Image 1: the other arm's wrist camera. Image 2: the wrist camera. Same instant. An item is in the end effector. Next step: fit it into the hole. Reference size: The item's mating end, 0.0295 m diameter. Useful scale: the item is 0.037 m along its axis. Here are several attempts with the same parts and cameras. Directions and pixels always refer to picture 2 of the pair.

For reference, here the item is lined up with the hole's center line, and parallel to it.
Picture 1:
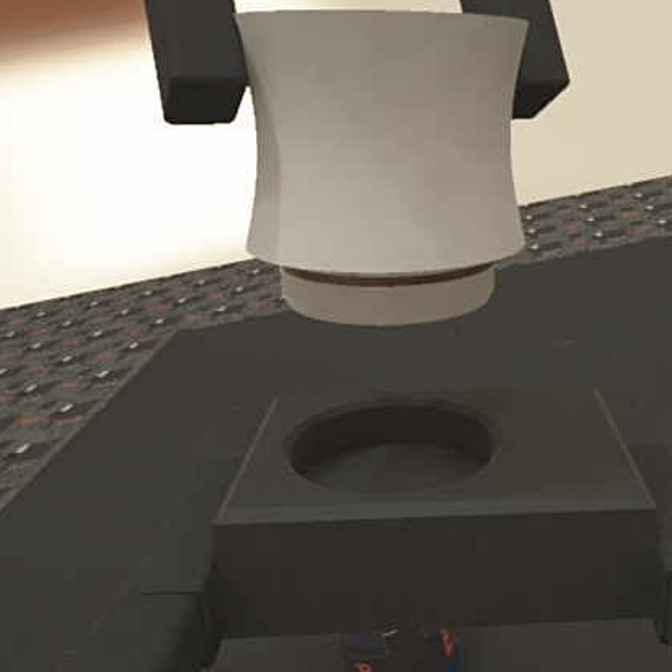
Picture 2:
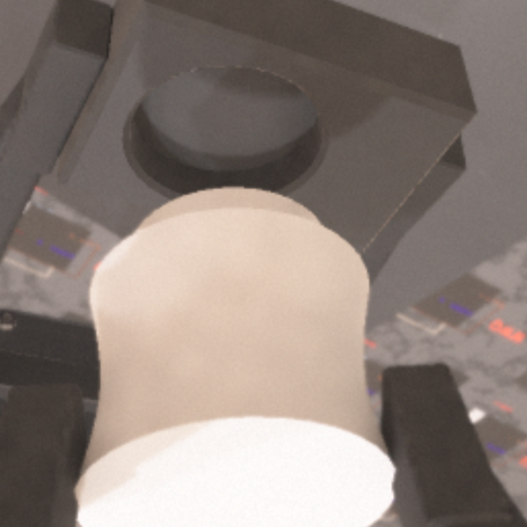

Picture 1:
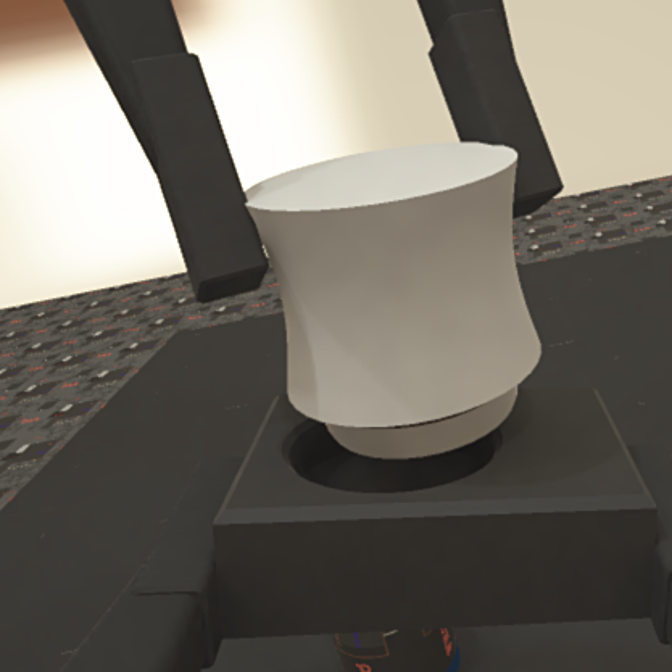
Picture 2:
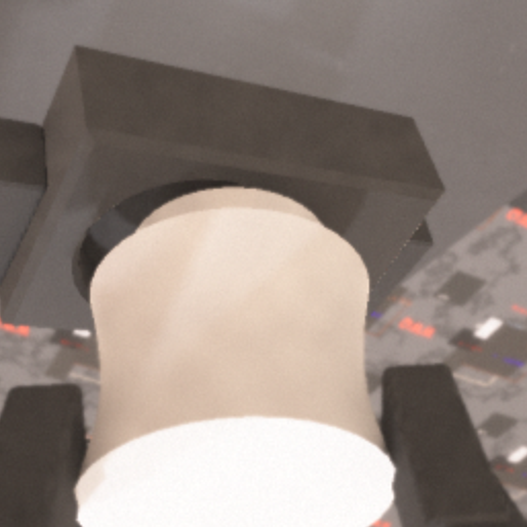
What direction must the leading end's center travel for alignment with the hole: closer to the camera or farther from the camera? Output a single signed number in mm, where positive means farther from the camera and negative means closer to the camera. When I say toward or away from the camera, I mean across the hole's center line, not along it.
2.0
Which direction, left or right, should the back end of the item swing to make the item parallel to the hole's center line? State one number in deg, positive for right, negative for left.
9
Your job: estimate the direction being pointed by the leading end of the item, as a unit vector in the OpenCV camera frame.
[-0.10, -0.72, 0.68]

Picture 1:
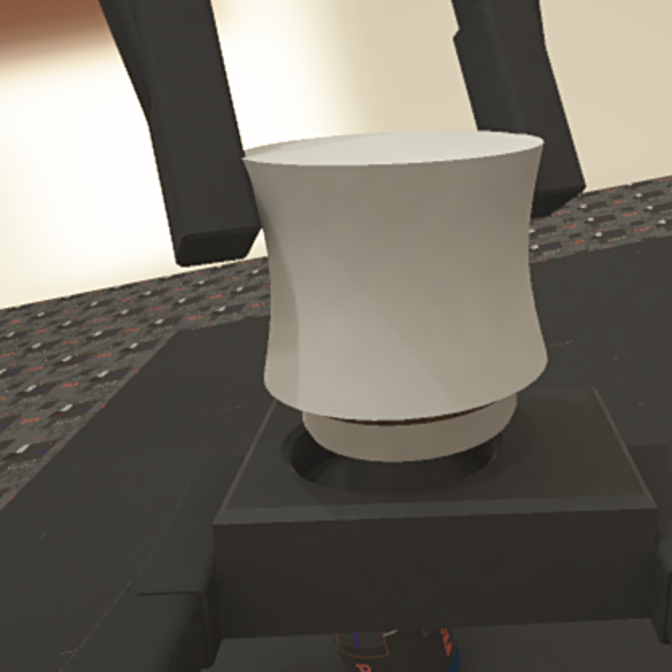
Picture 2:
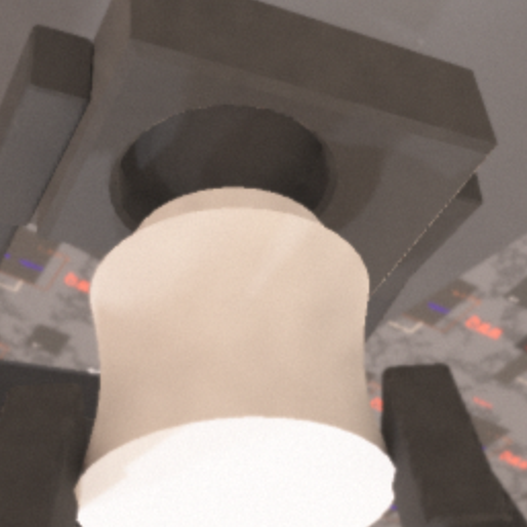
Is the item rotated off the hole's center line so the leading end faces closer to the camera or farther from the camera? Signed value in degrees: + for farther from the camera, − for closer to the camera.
0
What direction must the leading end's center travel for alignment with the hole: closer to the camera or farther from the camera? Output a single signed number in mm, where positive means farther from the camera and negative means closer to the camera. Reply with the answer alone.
-6.7
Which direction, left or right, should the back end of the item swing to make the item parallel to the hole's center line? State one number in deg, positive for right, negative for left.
3
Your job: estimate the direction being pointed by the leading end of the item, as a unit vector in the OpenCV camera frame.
[-0.10, -0.72, 0.68]
